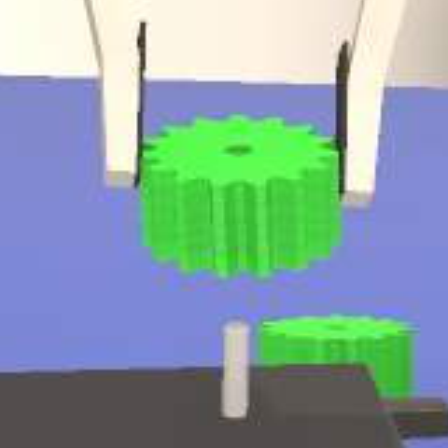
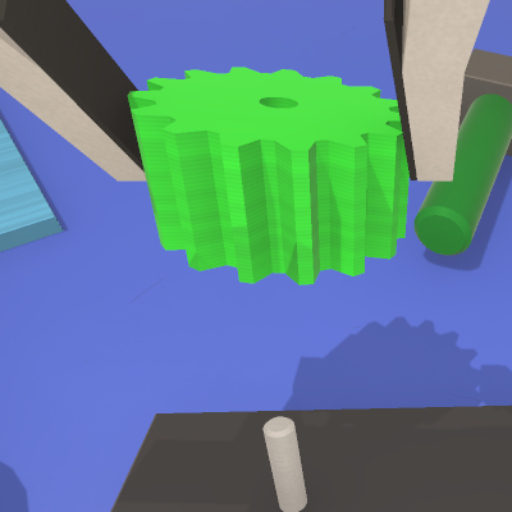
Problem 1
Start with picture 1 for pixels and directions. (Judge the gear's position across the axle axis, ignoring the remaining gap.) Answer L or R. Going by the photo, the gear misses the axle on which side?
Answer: R
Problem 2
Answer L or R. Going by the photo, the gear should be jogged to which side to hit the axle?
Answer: L
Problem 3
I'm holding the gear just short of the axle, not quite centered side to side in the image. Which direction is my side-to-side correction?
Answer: Leftward.
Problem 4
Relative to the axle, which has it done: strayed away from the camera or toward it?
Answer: toward
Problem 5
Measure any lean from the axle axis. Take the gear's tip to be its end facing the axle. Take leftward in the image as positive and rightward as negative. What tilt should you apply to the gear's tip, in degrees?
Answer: 4°
